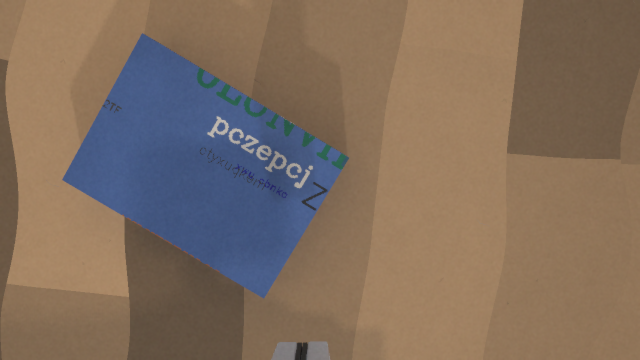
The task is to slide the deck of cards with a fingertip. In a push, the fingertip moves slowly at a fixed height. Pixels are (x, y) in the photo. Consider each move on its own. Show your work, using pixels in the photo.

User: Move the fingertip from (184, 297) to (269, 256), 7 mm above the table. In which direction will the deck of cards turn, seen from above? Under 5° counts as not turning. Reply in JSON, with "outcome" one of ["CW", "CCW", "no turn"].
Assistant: Center of mass: (210, 167)
Looking along the push, its line passes 43 mm right of the center of mass.
Pushing on the right turns it counterclockwise.
Answer: {"outcome": "CCW"}

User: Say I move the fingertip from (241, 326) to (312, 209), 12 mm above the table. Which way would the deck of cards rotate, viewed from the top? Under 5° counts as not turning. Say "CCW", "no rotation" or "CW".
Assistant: Center of mass: (210, 167)
Looking along the push, its line passes 43 mm right of the center of mass.
Pushing on the right turns it counterclockwise.
Answer: CCW

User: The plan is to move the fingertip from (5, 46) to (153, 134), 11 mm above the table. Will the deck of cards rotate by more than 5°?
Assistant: Center of mass: (210, 167)
The line of the push goes through the center of mass.
That leaves almost no lever to turn it.
Answer: No

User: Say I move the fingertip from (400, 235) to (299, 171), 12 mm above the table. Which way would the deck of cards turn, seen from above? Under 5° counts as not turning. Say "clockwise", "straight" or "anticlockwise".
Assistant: Center of mass: (210, 167)
Looking along the push, its line passes 18 mm right of the center of mass.
Pushing on the right turns it counterclockwise.
Answer: anticlockwise

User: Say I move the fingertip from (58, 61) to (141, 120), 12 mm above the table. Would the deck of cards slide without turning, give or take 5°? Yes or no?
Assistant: Center of mass: (210, 167)
The line of the push goes through the center of mass.
That leaves almost no lever to turn it.
Answer: Yes

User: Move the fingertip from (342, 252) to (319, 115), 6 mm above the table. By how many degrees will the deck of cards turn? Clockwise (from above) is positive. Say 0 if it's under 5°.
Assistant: Center of mass: (210, 167)
Looking along the push, its line passes 46 mm right of the center of mass.
Pushing on the right turns it counterclockwise.
Answer: -29
